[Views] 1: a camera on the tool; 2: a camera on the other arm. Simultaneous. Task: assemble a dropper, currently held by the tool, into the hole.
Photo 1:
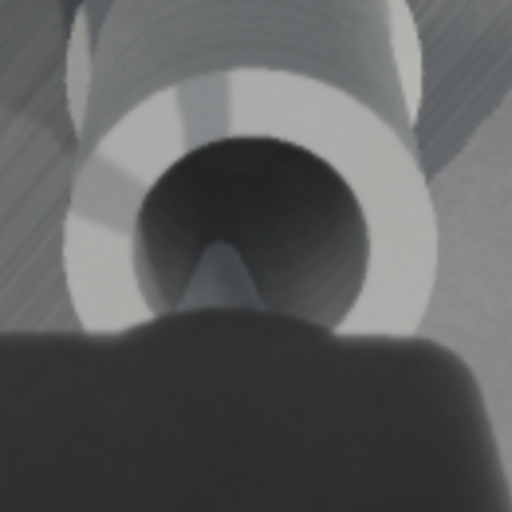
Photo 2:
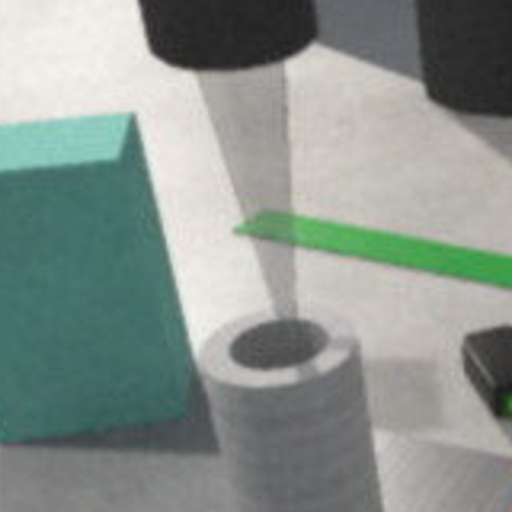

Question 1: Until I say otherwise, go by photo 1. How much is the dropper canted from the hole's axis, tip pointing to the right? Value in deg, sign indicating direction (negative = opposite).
0
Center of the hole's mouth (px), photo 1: (250, 250)
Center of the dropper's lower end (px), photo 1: (220, 261)
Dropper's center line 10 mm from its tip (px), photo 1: (221, 311)
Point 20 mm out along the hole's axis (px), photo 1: (255, 366)
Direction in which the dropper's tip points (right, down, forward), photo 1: [0.00, -0.25, 0.97]
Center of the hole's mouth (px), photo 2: (279, 343)
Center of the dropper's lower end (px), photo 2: (290, 332)
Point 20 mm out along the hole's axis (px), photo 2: (254, 213)
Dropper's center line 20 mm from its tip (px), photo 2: (265, 202)
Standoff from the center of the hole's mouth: 1.3 mm
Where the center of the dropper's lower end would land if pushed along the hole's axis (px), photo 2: (291, 340)
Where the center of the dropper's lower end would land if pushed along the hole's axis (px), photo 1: (220, 254)
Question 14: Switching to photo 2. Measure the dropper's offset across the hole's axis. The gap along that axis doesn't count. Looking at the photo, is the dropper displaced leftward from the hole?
No
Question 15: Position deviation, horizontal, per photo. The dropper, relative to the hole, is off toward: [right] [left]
Right
